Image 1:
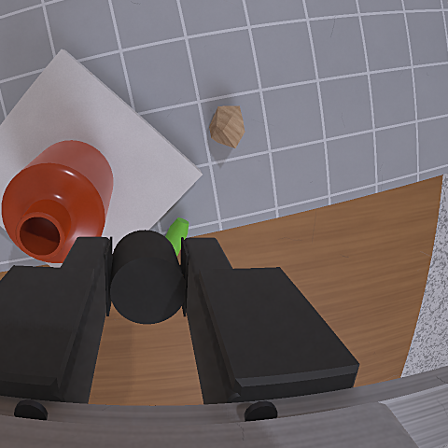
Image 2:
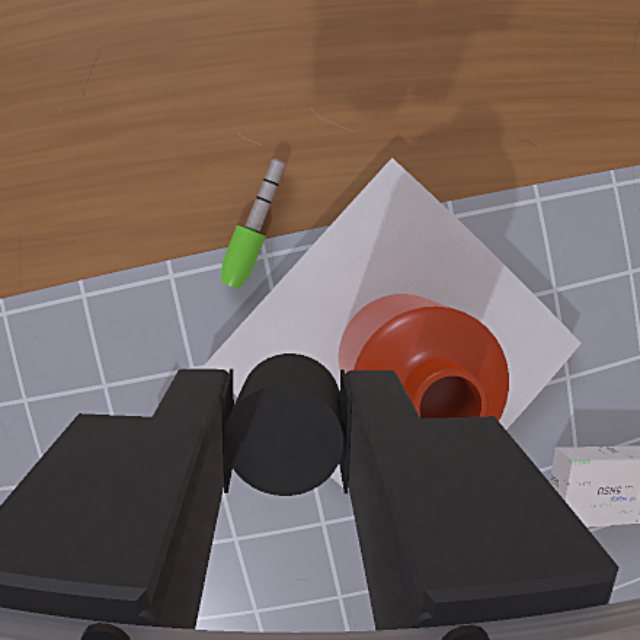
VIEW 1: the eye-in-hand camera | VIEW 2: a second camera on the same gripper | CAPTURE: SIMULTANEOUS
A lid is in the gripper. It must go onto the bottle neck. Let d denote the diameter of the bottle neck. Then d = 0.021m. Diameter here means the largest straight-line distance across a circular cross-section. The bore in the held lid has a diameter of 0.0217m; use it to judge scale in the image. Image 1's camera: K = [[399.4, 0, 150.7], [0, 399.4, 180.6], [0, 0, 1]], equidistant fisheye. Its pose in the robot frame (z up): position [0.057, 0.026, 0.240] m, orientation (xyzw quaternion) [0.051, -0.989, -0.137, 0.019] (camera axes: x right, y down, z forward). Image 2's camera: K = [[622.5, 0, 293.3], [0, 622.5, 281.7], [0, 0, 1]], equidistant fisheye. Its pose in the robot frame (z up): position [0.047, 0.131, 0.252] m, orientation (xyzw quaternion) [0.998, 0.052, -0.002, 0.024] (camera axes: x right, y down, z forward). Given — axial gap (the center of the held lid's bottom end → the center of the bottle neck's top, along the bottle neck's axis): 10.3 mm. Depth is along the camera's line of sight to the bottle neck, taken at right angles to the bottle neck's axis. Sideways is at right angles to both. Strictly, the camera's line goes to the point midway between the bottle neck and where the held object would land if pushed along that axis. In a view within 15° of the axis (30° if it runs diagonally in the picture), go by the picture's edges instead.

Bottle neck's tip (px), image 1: [39, 236]
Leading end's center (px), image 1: [144, 259]
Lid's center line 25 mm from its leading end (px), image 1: [148, 289]
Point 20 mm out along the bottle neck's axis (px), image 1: [26, 258]
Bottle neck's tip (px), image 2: [451, 407]
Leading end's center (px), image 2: [290, 401]
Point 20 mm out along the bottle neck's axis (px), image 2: [471, 427]
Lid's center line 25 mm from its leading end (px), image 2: [283, 439]
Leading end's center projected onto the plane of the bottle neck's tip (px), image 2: [291, 391]
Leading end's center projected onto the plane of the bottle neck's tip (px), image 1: [143, 248]
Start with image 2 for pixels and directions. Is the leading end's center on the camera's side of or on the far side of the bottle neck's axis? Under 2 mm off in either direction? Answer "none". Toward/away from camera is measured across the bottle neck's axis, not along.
Camera's side
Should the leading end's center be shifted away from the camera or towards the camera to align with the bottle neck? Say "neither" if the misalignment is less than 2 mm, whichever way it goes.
Away
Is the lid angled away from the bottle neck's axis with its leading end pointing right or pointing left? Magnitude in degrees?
Right, 4 degrees
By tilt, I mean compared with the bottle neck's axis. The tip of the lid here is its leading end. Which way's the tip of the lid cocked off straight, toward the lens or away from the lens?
Toward
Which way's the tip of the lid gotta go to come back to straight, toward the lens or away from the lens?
Away
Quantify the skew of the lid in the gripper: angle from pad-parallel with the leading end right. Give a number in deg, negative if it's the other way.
3
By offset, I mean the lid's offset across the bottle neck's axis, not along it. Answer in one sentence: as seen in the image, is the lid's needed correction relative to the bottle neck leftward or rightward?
Its needed correction is rightward.
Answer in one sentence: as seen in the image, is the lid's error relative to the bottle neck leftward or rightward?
Its error is leftward.
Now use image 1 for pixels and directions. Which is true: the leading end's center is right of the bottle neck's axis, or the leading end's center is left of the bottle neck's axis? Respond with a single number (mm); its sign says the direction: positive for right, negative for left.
42
